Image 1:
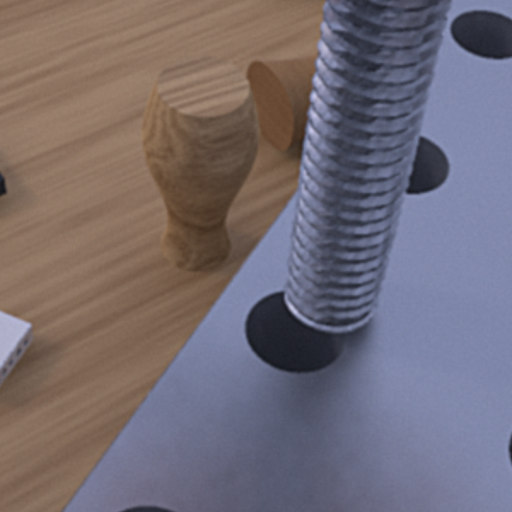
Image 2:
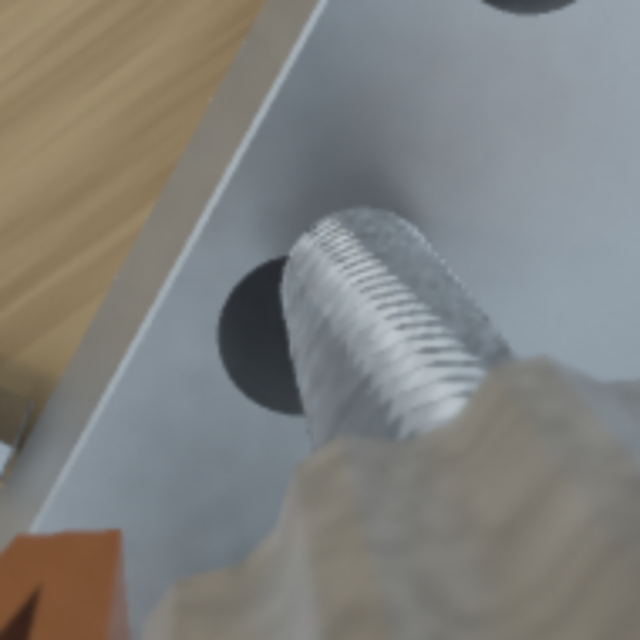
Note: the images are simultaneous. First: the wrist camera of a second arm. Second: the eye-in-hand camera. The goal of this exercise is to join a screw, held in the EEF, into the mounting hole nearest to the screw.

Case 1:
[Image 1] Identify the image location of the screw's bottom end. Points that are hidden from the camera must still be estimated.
[330, 298]
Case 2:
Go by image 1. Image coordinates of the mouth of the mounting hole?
[296, 330]
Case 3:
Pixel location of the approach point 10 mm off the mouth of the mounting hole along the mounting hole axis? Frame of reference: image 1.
[302, 292]
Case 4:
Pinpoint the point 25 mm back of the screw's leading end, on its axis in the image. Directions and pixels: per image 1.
[352, 185]
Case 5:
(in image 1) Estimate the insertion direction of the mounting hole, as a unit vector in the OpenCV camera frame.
[-0.07, 0.63, 0.78]
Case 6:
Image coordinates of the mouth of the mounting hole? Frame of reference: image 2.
[301, 335]
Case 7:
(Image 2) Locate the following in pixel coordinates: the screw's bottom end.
[361, 285]
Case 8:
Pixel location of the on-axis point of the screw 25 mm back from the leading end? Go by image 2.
[399, 368]
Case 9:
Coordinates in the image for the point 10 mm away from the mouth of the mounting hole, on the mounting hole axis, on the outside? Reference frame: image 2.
[308, 376]
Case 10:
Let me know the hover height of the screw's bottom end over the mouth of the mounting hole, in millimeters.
2
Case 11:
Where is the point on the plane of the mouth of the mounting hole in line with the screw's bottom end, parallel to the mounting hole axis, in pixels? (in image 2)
[359, 280]
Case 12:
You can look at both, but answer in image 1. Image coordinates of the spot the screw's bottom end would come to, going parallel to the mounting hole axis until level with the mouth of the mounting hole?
[329, 304]
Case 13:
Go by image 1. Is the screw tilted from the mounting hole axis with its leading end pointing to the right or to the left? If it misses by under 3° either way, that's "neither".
neither
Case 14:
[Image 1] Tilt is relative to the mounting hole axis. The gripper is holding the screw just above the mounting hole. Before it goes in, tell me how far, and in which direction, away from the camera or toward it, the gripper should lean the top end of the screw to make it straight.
4 degrees, toward the camera
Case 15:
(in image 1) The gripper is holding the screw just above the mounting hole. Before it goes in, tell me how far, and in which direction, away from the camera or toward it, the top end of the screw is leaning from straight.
4 degrees, away from the camera
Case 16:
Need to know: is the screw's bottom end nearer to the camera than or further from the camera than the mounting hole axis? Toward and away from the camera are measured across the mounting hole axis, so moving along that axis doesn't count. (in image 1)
Further
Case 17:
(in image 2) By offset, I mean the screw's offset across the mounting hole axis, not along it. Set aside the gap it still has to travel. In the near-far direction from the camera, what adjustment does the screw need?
Move it farther from the camera.
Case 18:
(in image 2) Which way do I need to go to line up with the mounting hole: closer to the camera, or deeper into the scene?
Deeper into the scene.
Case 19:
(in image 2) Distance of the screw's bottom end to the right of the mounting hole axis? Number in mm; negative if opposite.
7
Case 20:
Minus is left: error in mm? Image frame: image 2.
7 mm
